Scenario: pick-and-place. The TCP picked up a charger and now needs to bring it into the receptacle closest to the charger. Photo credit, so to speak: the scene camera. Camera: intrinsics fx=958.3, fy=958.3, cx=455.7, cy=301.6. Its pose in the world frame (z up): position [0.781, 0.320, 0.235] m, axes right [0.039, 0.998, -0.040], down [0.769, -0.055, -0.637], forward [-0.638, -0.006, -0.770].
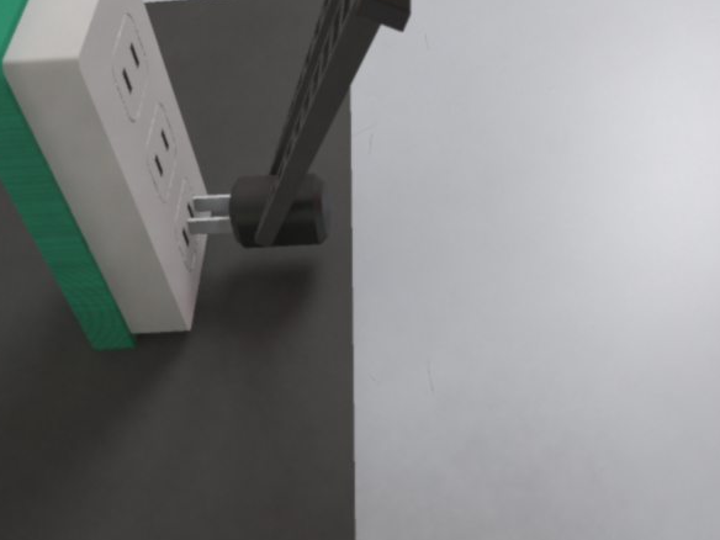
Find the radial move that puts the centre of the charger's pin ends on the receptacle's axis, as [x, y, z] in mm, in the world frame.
[5.5, 0.0, 0.9]

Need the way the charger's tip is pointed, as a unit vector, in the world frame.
[0.00, -1.00, 0.00]

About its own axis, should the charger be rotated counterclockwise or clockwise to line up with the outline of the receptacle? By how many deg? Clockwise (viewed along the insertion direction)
5 degrees counterclockwise

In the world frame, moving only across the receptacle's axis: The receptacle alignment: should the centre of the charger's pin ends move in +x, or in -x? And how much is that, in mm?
5.5 mm +x

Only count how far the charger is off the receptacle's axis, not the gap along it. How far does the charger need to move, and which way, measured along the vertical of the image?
3.2 mm toward the bottom

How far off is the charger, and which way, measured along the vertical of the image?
3.2 mm toward the top

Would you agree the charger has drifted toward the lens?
No

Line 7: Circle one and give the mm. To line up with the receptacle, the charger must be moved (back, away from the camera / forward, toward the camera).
Forward, toward the camera, 4.5 mm

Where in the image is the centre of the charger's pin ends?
(191, 215)

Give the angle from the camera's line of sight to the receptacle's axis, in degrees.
74

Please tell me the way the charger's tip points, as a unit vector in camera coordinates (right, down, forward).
[-1.00, 0.05, 0.01]

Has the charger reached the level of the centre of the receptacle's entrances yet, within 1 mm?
Yes

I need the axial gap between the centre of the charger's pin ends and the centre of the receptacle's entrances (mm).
0.2

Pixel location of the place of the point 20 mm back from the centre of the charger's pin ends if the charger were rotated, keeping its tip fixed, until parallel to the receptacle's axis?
(246, 212)

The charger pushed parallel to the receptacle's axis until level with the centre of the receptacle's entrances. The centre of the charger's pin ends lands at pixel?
(190, 215)
